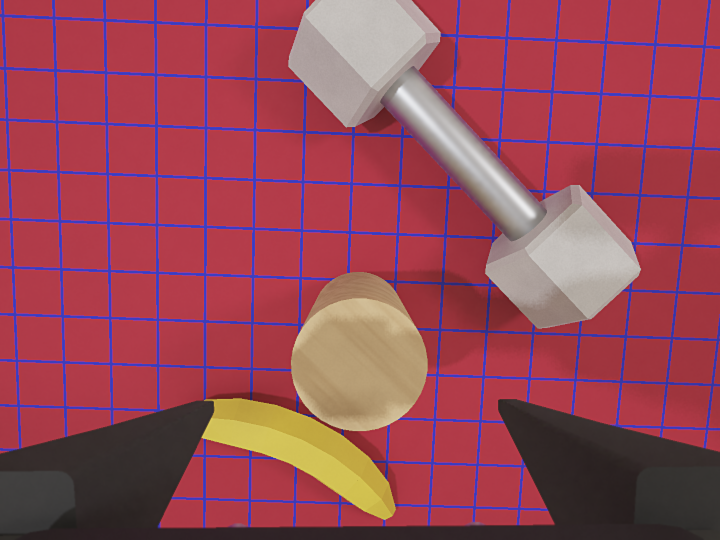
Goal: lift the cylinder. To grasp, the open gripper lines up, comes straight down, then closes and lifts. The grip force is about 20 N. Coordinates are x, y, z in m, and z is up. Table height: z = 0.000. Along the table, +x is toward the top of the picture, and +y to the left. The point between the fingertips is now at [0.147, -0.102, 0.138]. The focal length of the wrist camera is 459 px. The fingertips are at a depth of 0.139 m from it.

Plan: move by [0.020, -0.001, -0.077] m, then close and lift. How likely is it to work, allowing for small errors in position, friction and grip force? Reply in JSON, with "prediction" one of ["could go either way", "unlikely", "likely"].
{"prediction": "could go either way"}
